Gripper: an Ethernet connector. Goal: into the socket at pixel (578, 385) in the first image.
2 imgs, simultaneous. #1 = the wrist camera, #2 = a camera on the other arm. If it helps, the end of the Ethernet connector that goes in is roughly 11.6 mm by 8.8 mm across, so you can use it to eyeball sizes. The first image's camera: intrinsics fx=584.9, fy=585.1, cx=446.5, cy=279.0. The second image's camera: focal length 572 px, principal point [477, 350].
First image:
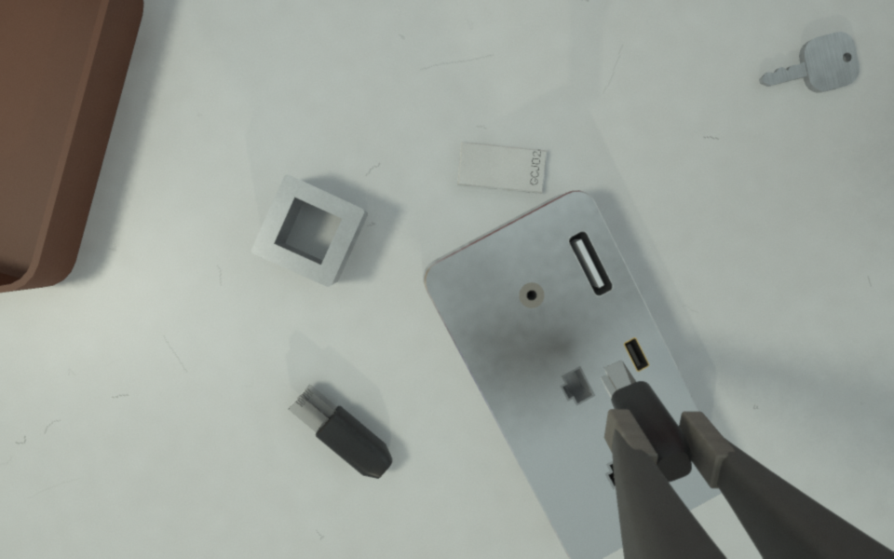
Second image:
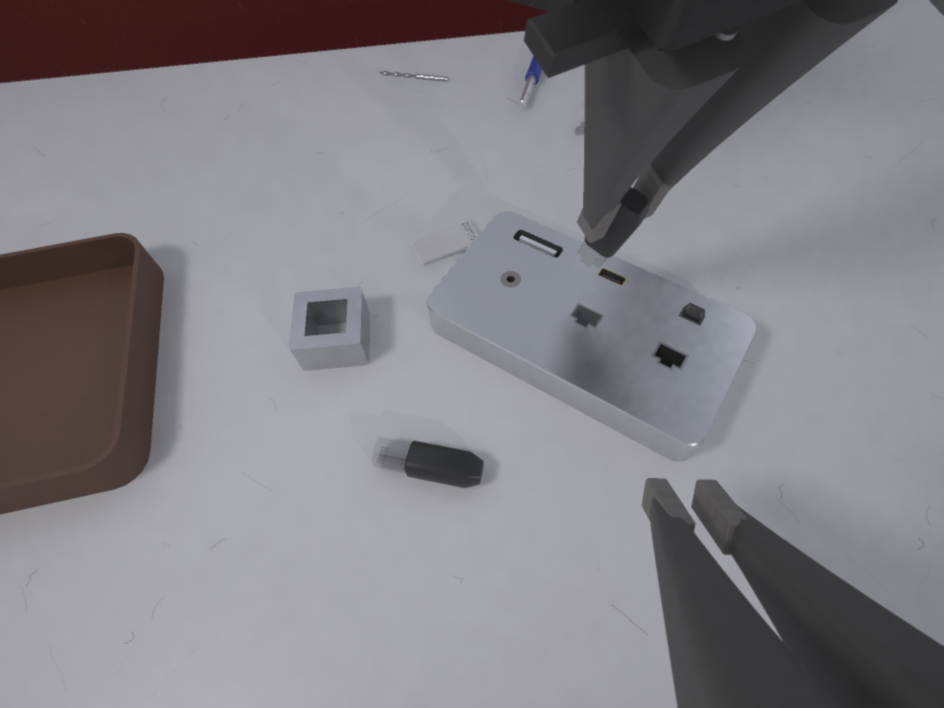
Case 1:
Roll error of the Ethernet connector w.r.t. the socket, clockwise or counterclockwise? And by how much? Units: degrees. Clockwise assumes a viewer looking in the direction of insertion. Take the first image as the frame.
Clockwise, 2 deg

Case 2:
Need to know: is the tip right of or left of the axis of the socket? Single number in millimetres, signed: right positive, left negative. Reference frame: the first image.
5.4

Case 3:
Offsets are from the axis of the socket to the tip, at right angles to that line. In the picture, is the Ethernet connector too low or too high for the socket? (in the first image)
It's too high in the picture.

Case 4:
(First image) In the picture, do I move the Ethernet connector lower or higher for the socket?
Move it lower in the picture.

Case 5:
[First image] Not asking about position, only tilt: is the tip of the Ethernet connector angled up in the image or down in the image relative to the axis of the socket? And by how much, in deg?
Up, 19 deg

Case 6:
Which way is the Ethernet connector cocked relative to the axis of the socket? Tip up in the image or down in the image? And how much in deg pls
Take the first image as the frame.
Up, 19 deg
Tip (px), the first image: [617, 376]
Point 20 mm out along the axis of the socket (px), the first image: [594, 399]
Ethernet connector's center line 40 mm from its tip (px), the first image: [665, 451]
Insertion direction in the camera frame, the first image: [-0.06, -0.07, 1.00]
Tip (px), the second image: [591, 255]
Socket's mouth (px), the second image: [586, 315]
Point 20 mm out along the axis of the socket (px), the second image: [592, 289]
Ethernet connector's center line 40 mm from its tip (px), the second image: [626, 209]
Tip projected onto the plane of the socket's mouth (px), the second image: [583, 294]
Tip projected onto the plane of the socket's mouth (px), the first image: [592, 359]

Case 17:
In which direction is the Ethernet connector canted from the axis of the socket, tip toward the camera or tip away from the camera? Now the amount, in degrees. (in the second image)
Away, 13 deg
